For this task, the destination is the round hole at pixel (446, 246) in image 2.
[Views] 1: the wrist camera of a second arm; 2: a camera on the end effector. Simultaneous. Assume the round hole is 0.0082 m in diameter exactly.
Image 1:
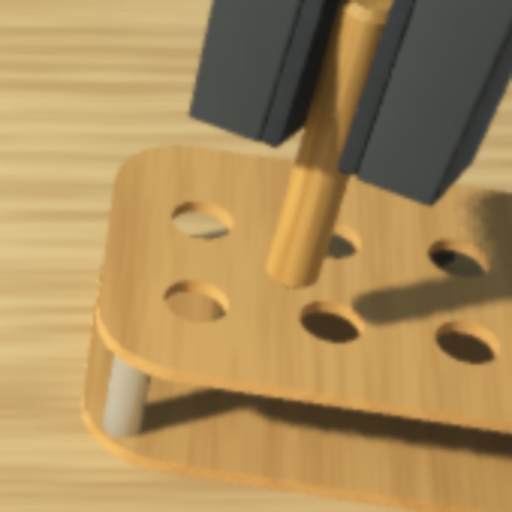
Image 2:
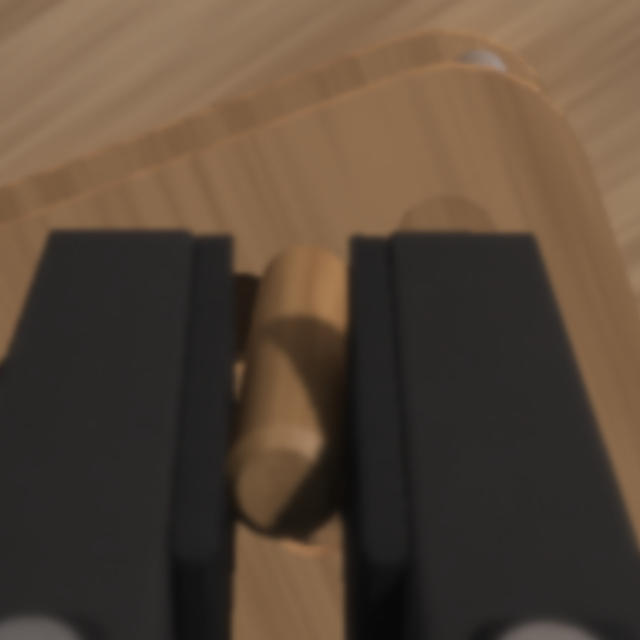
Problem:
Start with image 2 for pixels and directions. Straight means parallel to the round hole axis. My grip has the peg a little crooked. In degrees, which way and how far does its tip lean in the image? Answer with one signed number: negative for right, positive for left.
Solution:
-2°
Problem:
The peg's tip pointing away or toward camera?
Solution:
away
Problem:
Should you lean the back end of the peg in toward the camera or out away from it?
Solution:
away
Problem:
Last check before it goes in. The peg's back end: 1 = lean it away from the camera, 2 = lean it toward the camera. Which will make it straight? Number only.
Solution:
1
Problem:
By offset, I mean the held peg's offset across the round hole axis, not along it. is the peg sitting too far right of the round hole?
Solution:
no
